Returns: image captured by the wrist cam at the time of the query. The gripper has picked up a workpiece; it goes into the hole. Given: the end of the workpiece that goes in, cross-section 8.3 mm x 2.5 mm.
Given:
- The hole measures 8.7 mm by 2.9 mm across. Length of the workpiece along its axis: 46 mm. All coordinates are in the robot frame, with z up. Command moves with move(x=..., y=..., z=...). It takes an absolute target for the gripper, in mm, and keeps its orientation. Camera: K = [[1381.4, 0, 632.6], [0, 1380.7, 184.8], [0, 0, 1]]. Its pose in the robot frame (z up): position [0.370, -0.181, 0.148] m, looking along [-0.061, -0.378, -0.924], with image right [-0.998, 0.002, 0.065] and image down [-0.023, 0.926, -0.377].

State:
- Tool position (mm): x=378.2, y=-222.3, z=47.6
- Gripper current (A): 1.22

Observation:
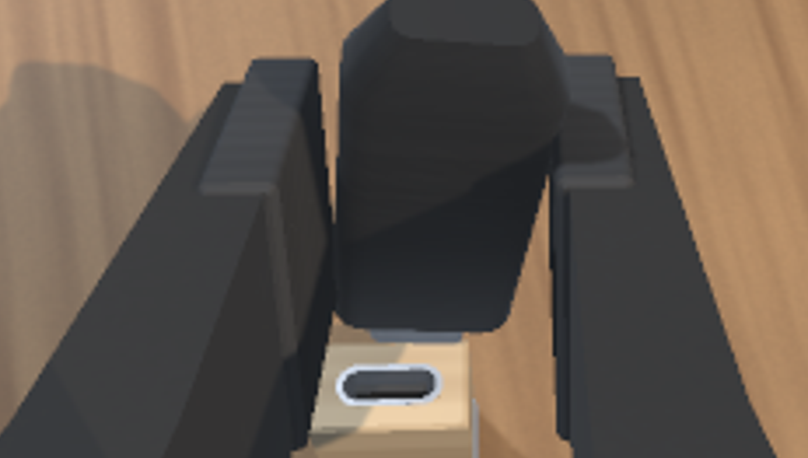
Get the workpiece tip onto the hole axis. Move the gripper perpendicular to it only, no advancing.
move(x=381.4, y=-221.3, z=47.7)
